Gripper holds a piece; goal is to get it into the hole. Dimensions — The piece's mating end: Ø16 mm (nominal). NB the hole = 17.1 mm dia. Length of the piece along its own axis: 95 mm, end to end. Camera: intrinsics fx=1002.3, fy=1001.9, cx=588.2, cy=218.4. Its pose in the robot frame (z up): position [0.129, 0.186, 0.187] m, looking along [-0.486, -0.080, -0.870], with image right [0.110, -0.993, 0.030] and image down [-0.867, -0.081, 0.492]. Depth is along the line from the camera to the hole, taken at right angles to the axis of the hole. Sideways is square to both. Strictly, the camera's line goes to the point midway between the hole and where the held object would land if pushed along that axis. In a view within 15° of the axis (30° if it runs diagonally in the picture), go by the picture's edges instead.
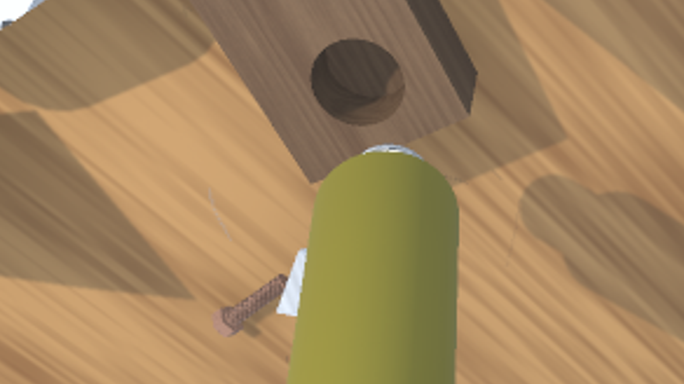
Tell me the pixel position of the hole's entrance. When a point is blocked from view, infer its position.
(357, 83)
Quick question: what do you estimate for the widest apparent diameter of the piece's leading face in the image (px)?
82 px
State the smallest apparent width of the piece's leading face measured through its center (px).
73 px
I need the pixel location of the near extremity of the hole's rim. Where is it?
(372, 42)
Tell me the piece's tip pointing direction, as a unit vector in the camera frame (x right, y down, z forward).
[-0.14, -0.43, 0.89]
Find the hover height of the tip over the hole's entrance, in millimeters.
12.3 mm
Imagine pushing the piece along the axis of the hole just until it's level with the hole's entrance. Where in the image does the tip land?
(399, 153)
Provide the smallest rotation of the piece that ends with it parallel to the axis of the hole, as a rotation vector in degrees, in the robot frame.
[-6, -4, 0]
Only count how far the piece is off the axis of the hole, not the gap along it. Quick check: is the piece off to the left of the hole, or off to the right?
It's off to the right.
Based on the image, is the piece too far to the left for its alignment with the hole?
No
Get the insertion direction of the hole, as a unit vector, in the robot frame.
[0.00, 0.00, -1.00]
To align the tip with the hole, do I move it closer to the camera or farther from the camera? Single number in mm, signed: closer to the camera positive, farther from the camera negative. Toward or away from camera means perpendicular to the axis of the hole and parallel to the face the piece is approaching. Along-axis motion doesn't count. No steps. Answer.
10.6
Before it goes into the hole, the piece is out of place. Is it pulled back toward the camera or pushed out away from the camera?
Pushed out
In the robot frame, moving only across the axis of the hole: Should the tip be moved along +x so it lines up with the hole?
Yes
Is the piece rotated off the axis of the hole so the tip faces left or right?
Left
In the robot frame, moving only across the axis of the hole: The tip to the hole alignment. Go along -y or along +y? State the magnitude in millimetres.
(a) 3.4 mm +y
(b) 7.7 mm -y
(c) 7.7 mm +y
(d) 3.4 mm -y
c
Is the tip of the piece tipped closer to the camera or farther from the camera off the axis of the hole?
Farther
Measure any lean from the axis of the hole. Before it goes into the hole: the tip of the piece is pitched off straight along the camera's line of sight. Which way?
Away from the lens
